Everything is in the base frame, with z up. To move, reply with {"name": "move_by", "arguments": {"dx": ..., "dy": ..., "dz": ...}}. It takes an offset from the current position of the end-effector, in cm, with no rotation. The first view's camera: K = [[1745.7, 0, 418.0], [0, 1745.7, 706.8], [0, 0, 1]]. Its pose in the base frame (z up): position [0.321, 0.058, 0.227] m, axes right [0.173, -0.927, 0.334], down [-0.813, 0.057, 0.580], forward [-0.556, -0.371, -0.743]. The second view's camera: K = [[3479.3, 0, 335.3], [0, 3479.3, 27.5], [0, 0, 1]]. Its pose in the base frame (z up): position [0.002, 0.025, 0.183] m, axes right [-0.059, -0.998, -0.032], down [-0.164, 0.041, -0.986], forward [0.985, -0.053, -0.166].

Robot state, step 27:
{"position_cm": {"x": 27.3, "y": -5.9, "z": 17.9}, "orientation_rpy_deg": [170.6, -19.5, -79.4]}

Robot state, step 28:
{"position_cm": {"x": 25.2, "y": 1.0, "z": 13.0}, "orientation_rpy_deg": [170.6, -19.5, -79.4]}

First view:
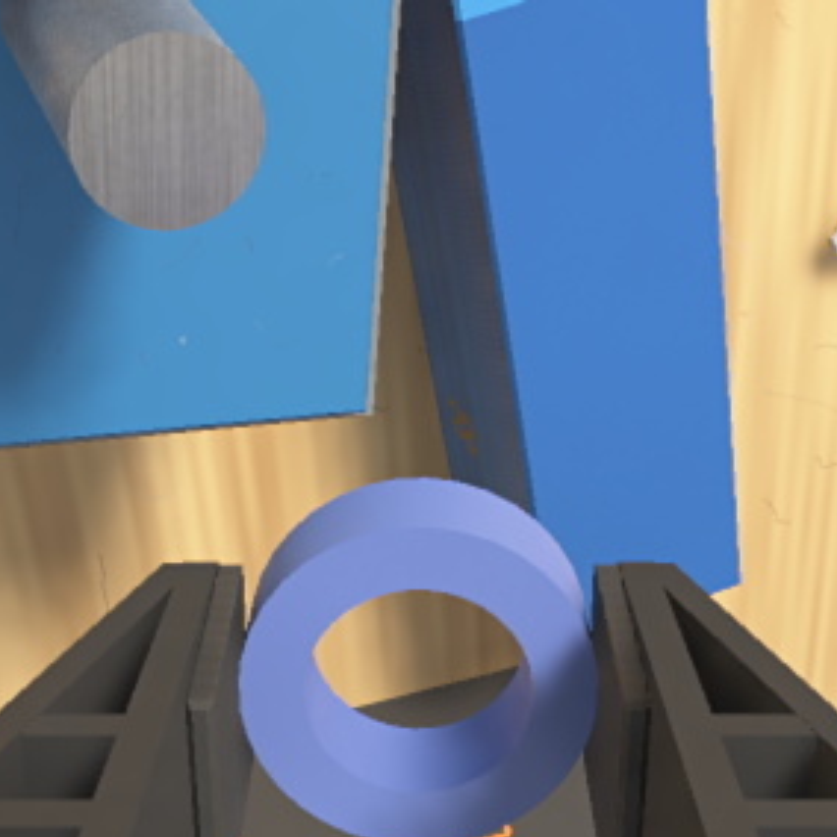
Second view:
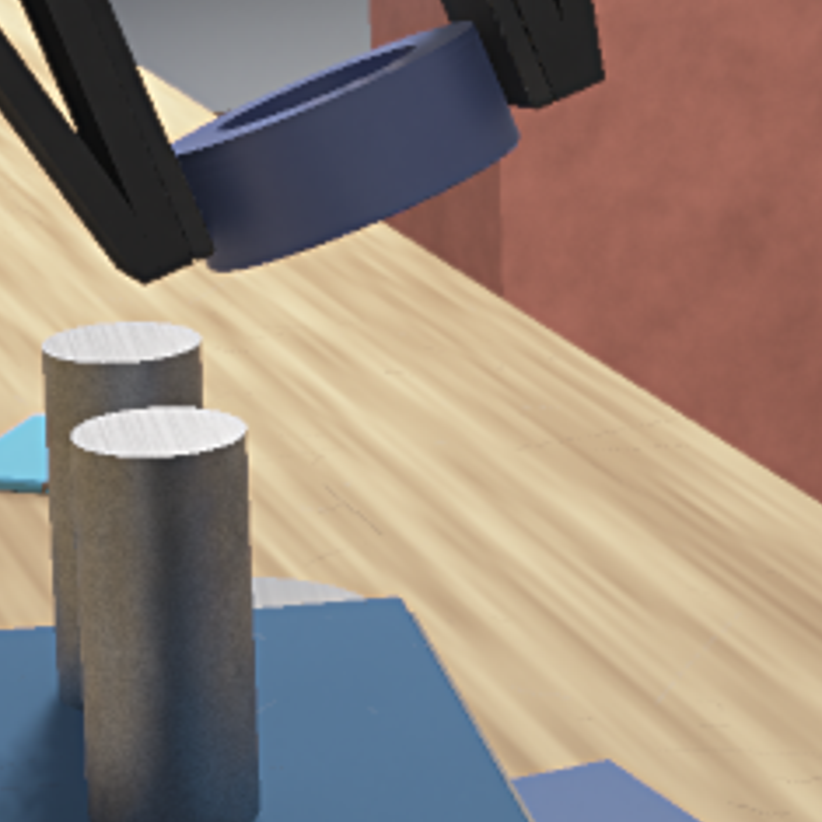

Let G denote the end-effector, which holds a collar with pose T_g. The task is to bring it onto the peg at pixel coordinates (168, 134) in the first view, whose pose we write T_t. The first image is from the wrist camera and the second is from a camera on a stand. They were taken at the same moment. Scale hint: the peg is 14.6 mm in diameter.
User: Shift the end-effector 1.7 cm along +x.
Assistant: {"name": "move_by", "arguments": {"dx": 1.7, "dy": 0.0, "dz": 0.0}}

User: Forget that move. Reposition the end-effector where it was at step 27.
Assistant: {"name": "move_by", "arguments": {"dx": 2.1, "dy": -6.9, "dz": 4.9}}

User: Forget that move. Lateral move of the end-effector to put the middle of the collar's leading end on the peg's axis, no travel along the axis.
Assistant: {"name": "move_by", "arguments": {"dx": 2.8, "dy": 1.6, "dz": 0.0}}
